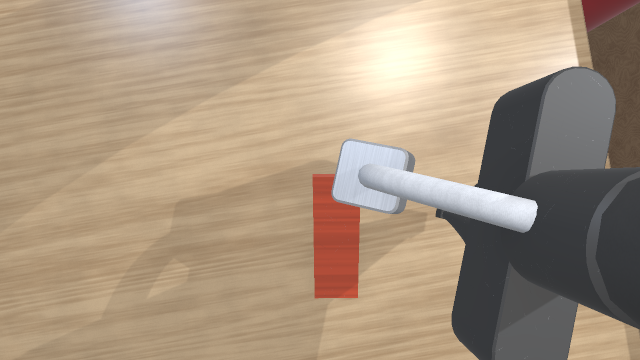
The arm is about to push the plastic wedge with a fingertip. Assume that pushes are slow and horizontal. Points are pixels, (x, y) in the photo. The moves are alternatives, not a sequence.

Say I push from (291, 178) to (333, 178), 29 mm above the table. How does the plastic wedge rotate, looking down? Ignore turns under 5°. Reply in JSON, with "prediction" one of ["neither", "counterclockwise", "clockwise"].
{"prediction": "clockwise"}

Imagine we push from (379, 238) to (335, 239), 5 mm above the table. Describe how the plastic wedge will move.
It slides, and turns clockwise by about 30° (seen from above).

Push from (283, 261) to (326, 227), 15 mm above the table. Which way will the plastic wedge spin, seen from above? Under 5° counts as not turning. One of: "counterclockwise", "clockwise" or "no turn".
counterclockwise

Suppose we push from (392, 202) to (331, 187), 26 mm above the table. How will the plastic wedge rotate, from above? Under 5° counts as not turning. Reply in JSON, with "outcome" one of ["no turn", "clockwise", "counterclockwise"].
{"outcome": "counterclockwise"}

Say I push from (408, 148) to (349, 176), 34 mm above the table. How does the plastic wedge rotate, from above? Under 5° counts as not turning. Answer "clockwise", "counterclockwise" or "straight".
counterclockwise
